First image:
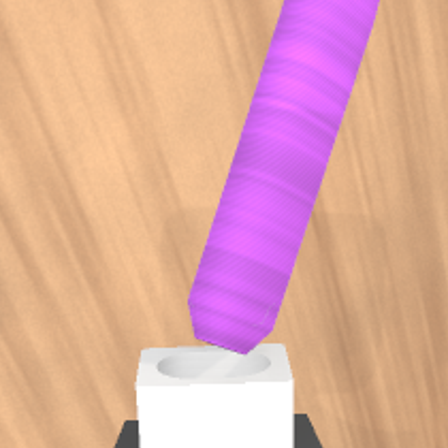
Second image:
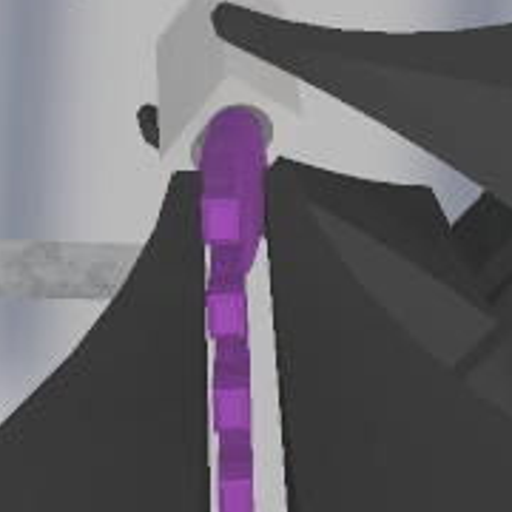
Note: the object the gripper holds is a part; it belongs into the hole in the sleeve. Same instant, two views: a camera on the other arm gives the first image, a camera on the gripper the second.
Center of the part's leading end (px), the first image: (220, 346)
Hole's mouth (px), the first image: (213, 364)
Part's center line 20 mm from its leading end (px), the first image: (271, 191)
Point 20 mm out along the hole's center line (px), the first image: (207, 202)
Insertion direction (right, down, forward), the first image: [0.03, 0.91, 0.41]
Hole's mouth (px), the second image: (231, 142)
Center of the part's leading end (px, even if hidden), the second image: (235, 146)
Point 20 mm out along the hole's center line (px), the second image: (240, 221)
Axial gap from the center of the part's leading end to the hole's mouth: 2 mm
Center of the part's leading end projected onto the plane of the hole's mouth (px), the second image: (234, 138)
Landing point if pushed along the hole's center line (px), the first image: (221, 363)
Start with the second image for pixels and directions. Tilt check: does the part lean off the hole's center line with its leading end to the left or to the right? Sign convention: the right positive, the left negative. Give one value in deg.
0.9
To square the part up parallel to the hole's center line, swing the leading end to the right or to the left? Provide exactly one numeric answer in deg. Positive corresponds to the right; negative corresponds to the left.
-0.9
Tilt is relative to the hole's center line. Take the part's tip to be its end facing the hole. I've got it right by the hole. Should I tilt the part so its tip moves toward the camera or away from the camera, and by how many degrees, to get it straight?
Tip toward the camera, 27.9°
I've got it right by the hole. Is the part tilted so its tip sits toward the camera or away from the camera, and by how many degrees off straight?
Tip away from the camera, 27.9°
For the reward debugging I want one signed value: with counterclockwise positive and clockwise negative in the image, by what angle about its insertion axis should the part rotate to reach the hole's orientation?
-37.1°
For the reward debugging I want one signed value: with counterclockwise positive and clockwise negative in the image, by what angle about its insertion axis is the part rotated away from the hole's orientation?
37.1°
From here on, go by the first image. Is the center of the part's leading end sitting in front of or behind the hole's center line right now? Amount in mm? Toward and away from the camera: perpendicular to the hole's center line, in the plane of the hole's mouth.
0 mm
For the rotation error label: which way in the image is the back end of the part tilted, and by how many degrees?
Right, 20.2°
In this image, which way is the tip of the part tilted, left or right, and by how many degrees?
Left, 20.2 degrees
